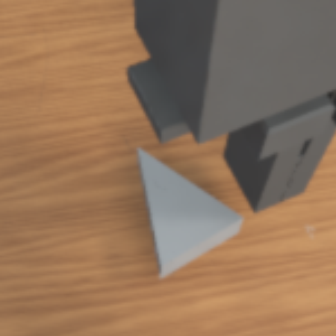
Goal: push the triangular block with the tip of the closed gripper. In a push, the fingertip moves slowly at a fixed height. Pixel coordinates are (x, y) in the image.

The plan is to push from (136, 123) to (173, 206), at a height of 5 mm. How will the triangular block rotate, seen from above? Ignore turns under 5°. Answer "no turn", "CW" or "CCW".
CCW
